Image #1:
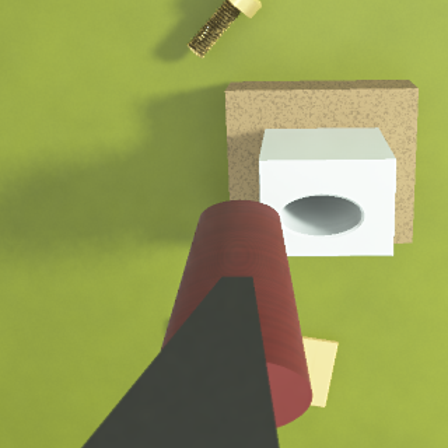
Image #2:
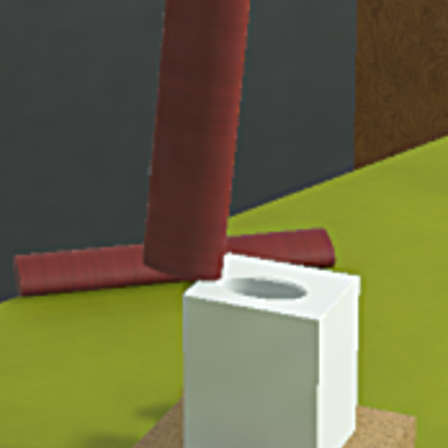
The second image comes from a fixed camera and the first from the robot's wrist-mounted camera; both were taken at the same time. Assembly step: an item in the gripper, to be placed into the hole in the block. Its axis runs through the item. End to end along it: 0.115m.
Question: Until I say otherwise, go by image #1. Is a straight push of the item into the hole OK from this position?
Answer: Not yet. Swing the item's rear end 3° left and 5° farther from the camera, pivoting on its tip. Move the item 24.4 mm right and 2.4 mm closer to the camera. Then guide it straight in.

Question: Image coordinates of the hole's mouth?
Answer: (320, 216)

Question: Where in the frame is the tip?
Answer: (239, 219)

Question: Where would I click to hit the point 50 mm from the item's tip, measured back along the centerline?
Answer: (237, 268)

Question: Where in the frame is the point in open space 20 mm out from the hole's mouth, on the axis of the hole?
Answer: (323, 238)

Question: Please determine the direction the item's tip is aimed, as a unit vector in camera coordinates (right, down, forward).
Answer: [-0.06, -0.23, 0.97]

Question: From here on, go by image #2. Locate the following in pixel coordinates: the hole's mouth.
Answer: (262, 287)

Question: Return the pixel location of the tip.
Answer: (182, 269)

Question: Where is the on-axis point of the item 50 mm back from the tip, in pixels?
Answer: (197, 101)

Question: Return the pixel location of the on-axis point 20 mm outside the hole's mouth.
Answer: (262, 221)

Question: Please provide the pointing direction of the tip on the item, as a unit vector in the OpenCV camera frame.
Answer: [-0.10, 0.96, 0.27]

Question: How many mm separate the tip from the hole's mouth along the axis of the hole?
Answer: 1.1 mm

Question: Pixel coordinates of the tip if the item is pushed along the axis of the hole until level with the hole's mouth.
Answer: (182, 273)

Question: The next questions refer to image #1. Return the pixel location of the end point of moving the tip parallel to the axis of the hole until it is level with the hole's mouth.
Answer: (240, 218)

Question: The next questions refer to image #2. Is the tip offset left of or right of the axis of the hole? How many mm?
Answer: left, 22.6 mm

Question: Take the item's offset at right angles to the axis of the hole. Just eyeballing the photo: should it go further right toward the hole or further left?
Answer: It should go further right.
